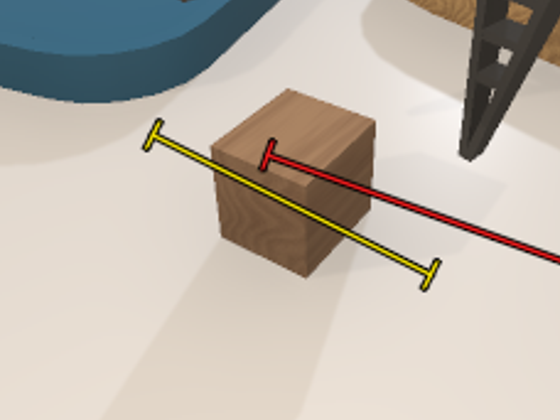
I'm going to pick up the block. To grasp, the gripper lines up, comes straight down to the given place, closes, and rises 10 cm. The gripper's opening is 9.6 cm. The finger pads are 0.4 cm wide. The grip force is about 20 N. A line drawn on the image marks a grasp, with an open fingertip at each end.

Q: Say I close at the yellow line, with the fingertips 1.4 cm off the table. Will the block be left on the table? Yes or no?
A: No
